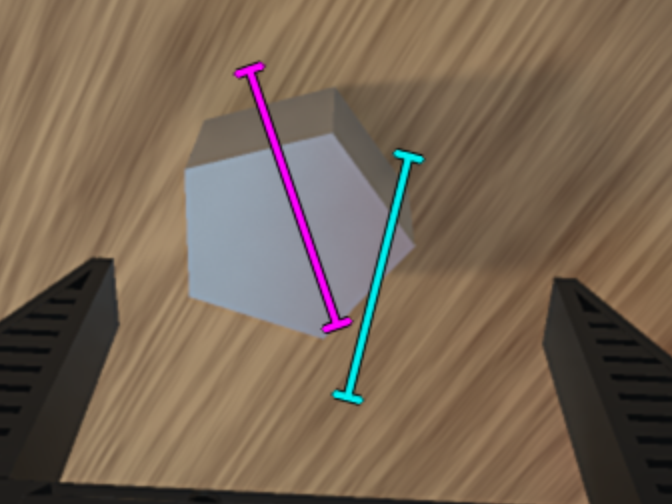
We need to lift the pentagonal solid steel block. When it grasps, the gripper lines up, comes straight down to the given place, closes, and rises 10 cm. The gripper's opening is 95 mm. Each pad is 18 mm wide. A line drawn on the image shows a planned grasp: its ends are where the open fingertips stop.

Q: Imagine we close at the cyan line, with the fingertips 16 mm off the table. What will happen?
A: It slips out as the fingers close.
